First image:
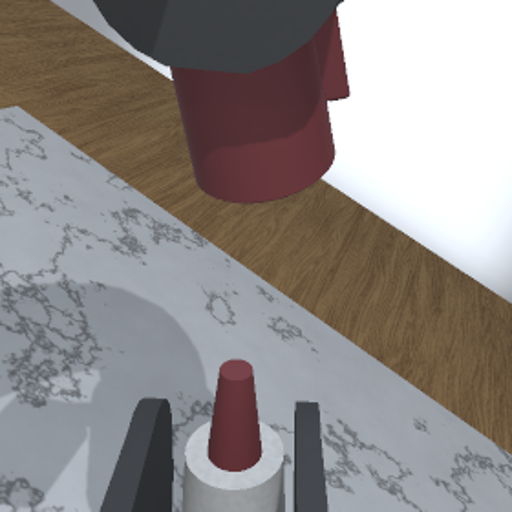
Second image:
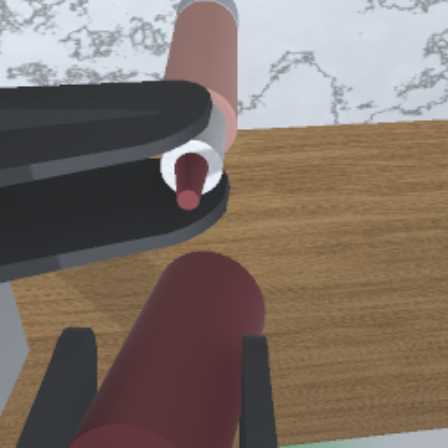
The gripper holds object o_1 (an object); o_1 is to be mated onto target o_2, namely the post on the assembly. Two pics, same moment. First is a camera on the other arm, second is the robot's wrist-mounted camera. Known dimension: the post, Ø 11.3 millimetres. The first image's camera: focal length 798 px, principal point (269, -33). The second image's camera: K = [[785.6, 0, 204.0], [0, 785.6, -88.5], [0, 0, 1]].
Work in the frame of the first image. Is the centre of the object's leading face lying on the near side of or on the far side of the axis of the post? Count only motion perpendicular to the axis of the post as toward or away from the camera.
far side
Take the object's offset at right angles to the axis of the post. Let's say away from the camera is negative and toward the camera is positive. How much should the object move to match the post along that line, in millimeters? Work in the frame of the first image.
+3.5 mm
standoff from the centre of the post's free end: 20.5 mm
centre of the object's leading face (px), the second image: (209, 305)
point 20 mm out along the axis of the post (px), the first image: (239, 181)
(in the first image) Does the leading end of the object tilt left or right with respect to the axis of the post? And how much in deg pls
11.3° right
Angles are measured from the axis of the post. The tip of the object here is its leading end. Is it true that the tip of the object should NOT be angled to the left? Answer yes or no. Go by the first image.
no
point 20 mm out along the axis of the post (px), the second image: (178, 290)
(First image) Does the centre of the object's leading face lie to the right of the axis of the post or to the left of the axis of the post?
right
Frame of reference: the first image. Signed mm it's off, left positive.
-2.5 mm
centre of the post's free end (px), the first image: (236, 369)
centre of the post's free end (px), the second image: (188, 200)
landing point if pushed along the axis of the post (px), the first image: (260, 348)
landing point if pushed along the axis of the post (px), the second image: (214, 210)
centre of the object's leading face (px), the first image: (265, 163)
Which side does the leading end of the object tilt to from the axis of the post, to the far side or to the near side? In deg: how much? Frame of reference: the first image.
8.4° to the far side
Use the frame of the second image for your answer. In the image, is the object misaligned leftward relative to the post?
No
